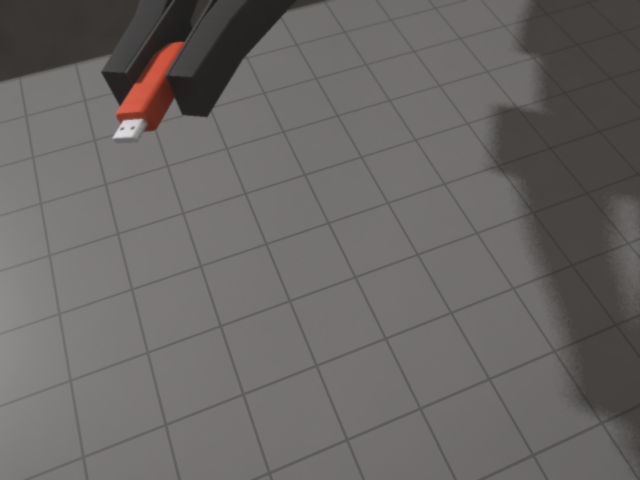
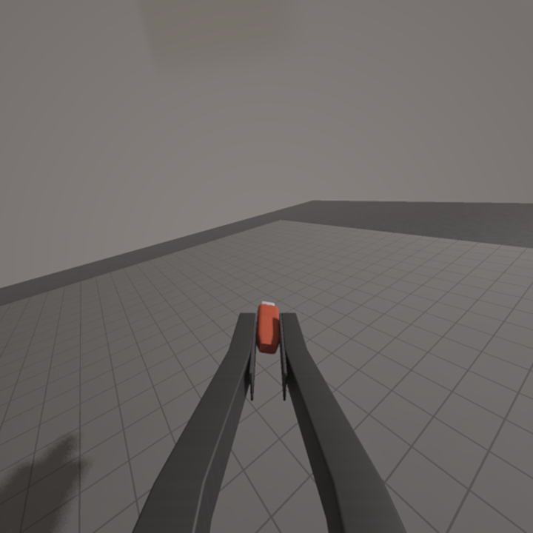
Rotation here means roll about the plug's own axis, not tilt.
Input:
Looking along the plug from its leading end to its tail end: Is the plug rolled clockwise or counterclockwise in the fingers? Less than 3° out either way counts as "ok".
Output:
counterclockwise
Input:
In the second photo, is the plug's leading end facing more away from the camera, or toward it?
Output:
away
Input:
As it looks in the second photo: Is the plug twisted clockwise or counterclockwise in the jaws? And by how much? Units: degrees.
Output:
11° clockwise
